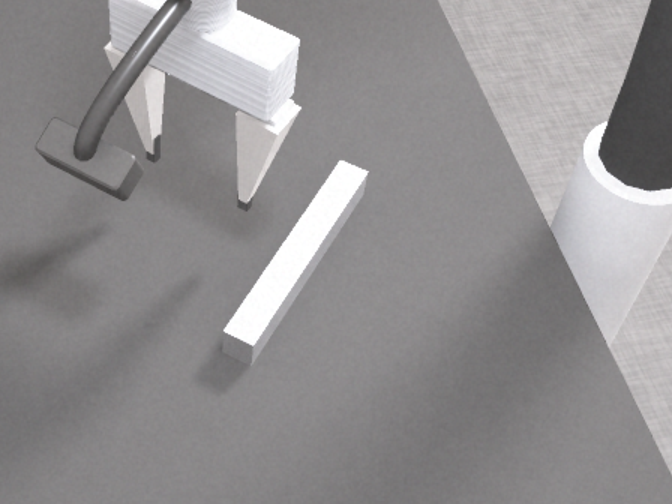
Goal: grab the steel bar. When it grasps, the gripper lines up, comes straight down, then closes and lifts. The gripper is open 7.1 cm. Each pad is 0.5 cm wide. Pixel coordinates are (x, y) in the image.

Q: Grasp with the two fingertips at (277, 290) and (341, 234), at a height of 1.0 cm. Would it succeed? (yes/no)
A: no
